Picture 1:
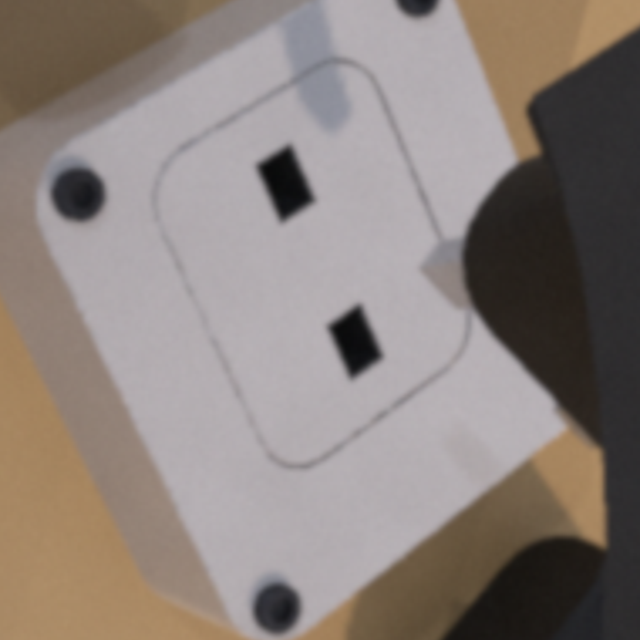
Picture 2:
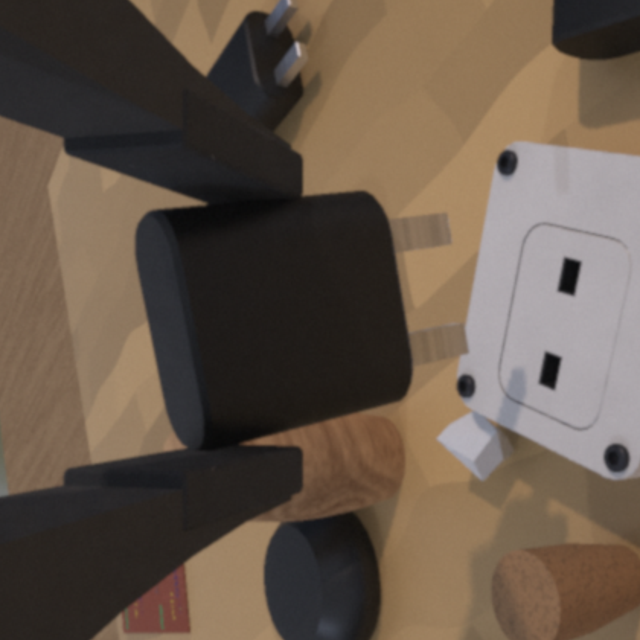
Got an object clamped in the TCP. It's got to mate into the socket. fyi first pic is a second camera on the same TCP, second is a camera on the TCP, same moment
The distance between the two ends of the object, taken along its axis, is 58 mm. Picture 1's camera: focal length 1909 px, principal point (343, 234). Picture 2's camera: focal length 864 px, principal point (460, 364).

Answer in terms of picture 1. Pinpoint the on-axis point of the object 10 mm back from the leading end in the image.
(565, 340)
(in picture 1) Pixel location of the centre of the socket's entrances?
(321, 263)
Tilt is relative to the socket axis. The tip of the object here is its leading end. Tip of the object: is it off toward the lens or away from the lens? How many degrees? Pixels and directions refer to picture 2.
Toward the lens, 2°
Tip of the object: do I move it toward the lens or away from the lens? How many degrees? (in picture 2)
Away from the lens, 2°
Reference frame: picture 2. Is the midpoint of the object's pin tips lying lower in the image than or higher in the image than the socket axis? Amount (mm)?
Higher, 7.2 mm
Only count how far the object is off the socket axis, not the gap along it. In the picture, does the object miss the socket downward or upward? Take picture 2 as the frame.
It misses upward in the picture.
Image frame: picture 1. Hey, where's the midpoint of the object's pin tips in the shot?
(512, 347)
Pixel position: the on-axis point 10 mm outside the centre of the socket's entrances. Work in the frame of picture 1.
(368, 270)
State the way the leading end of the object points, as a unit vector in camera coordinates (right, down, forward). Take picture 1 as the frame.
[-0.47, 0.12, 0.88]
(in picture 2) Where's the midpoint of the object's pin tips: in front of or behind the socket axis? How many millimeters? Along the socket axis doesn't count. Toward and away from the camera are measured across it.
In front, 1.6 mm
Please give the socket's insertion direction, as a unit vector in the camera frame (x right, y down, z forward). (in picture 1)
[-0.56, -0.06, 0.83]
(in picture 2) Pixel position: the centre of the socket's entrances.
(559, 324)
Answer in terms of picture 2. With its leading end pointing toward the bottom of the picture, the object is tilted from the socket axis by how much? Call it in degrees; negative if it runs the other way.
-12
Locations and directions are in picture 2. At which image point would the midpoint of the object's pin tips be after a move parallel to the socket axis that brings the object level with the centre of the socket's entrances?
(566, 292)
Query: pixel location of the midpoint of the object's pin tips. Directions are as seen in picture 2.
(454, 283)
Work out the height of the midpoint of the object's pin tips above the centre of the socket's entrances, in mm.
32.6 mm
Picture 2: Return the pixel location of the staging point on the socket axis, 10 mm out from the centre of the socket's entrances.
(527, 322)
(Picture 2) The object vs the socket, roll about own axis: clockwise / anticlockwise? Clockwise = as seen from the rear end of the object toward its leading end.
Anticlockwise
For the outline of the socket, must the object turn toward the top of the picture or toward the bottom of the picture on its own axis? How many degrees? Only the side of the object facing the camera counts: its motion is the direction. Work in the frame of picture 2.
Down, 16°
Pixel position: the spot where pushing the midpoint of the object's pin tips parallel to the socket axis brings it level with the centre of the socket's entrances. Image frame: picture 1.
(343, 317)
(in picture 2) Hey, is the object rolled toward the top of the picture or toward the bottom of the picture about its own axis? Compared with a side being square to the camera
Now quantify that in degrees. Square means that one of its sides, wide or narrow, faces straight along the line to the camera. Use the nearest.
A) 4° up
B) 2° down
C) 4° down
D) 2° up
B
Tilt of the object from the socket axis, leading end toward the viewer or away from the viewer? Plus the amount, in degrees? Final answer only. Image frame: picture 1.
Away, 7°
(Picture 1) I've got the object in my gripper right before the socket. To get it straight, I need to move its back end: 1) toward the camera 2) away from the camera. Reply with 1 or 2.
2
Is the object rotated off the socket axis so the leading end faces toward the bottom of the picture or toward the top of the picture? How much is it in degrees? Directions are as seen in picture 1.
Down, 9°
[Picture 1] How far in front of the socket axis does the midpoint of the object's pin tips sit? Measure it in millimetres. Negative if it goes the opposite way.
-4.3
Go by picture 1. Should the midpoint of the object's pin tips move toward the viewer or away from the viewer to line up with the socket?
Toward
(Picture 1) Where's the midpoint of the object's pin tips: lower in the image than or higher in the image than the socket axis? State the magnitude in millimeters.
Lower, 6.0 mm
